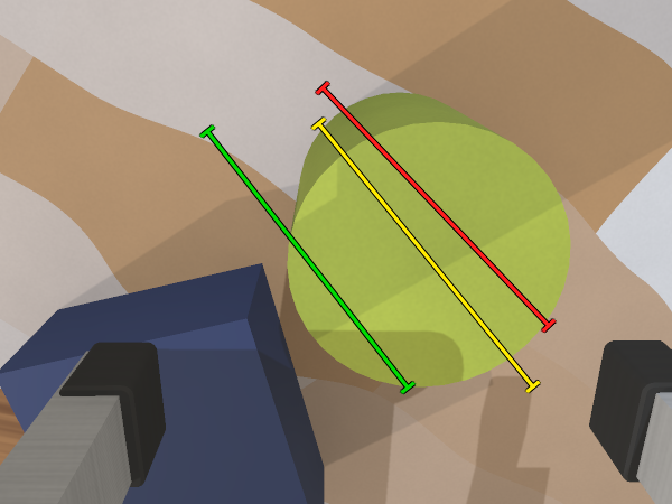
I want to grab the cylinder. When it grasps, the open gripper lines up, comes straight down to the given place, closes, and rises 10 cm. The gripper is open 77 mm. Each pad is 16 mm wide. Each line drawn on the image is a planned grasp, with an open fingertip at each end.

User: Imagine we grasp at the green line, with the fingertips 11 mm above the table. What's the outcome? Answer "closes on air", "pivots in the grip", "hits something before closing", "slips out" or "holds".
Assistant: slips out
